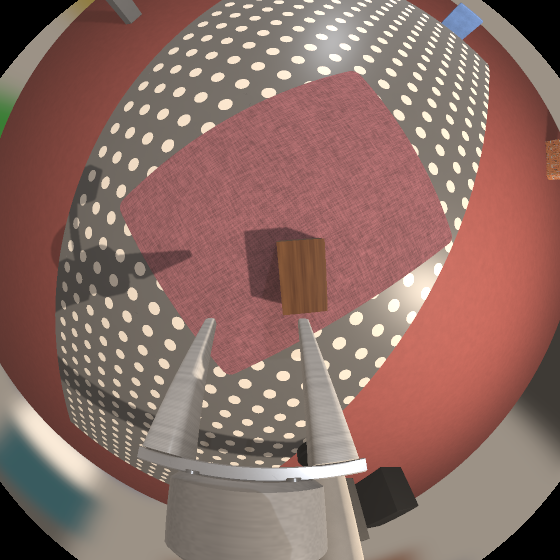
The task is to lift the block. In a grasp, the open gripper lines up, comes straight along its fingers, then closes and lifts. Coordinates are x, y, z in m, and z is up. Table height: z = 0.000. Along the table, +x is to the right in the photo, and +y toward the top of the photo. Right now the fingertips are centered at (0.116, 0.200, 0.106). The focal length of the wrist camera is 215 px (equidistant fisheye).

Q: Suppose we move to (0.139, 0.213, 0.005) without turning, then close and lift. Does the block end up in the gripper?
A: No.

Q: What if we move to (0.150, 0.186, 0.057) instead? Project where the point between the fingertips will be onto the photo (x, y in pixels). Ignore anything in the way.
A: (303, 314)

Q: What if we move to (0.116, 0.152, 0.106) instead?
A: (259, 385)

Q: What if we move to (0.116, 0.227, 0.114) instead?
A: (253, 279)

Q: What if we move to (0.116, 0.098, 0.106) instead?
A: (263, 431)
